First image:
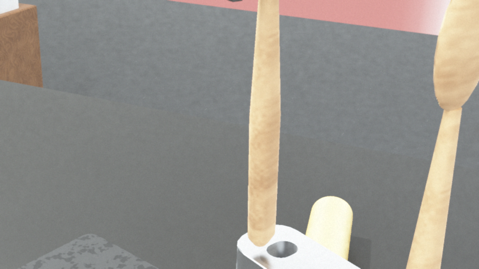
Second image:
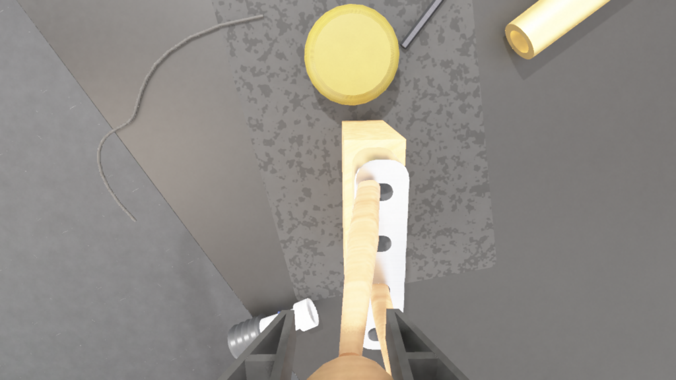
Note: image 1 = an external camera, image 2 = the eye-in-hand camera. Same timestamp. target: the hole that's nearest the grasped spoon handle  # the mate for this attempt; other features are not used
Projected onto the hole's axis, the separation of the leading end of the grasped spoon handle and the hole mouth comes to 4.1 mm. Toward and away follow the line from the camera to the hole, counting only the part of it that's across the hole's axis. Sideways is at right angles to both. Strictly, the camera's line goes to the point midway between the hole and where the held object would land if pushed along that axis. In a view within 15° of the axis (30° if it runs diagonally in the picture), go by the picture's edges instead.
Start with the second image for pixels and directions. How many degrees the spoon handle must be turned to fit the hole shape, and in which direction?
10.8° clockwise

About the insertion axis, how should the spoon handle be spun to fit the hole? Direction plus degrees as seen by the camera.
CW 10.8°

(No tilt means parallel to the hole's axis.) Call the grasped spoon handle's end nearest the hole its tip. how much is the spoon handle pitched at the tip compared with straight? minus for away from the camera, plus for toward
+2.3°

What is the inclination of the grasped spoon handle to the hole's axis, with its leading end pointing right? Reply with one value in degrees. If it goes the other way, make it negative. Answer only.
+8.3

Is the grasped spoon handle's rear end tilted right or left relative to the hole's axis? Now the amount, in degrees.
Left, 8.3 deg

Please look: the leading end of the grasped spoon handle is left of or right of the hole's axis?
Left

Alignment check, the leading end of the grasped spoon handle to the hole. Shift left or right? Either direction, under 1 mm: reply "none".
Right

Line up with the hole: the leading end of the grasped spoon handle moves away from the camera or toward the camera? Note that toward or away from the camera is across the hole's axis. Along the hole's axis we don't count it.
Away

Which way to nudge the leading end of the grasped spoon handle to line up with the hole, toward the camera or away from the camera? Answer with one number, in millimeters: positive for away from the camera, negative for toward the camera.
+7

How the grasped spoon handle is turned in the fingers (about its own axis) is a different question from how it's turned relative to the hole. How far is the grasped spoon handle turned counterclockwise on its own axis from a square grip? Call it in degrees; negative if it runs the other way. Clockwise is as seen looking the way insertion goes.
+11.1
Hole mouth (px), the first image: (282, 249)
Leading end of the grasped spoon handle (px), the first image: (261, 241)
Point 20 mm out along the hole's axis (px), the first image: (285, 207)
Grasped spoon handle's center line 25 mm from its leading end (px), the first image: (262, 192)
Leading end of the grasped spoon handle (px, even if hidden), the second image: (368, 185)
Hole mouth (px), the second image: (381, 192)
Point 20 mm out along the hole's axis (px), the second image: (385, 203)
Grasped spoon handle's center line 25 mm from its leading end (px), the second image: (366, 204)
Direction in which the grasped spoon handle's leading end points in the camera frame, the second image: [0.12, -0.37, 0.92]
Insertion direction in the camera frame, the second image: [0.00, -0.29, 0.96]
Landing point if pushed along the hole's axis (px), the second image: (368, 183)
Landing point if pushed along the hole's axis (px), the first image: (260, 249)
